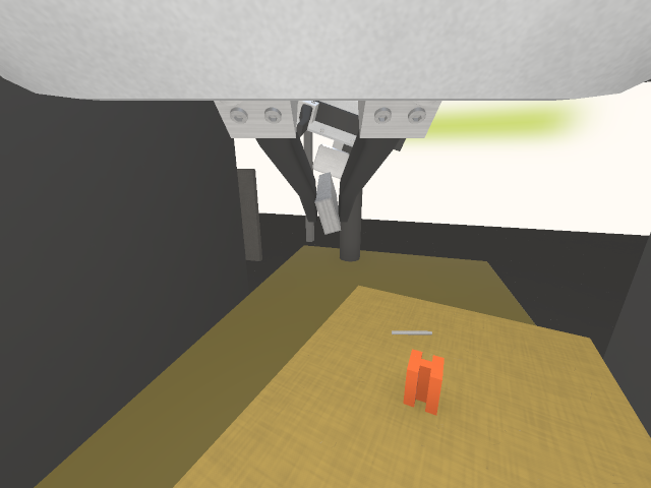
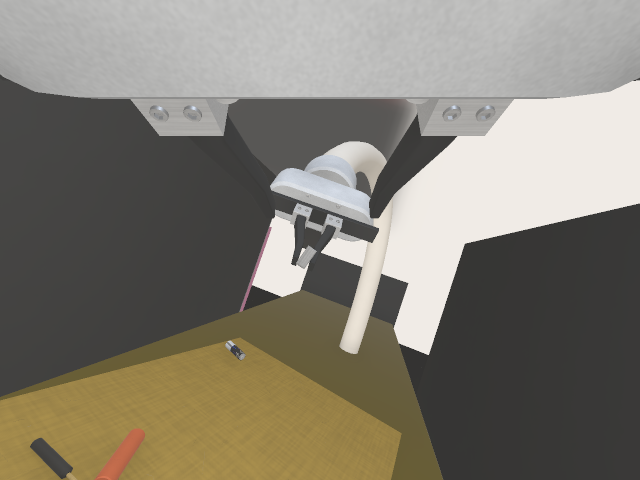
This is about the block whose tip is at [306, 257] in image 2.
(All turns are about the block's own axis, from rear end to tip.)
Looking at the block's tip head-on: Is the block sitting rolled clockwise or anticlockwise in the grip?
Clockwise
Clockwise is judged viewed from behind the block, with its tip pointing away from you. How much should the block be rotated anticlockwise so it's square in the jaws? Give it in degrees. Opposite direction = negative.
-16
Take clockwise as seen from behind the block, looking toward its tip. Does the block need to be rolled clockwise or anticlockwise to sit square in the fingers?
Clockwise
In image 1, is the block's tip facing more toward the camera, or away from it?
Away
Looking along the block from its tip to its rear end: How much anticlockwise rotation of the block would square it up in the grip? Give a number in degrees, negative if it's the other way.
+16
